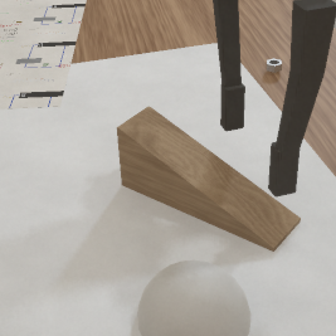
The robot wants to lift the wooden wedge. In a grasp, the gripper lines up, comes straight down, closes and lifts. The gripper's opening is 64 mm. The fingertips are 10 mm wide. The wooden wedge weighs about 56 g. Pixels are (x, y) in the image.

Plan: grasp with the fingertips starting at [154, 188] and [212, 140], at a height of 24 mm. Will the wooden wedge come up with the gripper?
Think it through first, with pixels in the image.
Way in: clear.
The fingers overlap it by 9 mm from their tips.
Width at the pads: 32 mm
Once gripped, the pads press on it head-on.
Weight: about 56 g
Center of mass: [184, 174], 1 mm horizontally from the middle of where it's gripped
The pads can hold that.
Answer: Yes
